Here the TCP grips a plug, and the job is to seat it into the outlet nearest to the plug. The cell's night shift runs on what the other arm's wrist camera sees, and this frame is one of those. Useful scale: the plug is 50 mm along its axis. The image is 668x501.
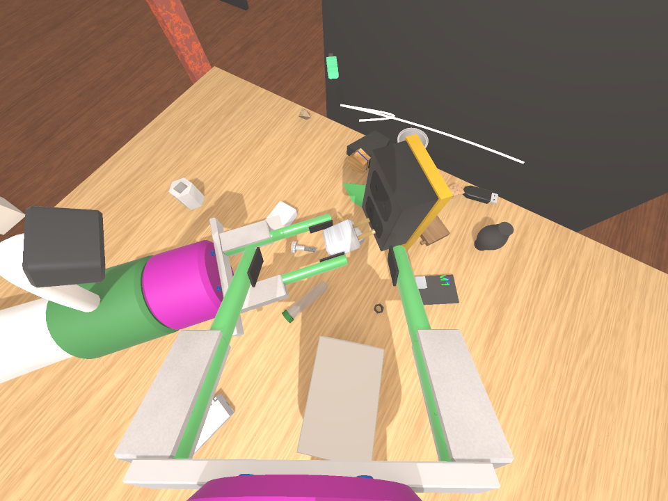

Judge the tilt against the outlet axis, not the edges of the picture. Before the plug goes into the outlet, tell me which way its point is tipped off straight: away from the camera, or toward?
Toward
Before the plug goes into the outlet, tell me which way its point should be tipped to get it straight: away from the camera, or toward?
Away
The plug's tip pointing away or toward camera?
toward
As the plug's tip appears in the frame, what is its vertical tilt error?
Tip tilted up
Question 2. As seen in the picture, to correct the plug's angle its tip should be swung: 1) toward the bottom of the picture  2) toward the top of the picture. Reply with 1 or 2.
1
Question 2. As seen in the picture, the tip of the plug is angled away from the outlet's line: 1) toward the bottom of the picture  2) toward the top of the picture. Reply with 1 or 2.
2
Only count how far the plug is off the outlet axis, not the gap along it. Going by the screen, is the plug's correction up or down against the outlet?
The correction is up on the screen.
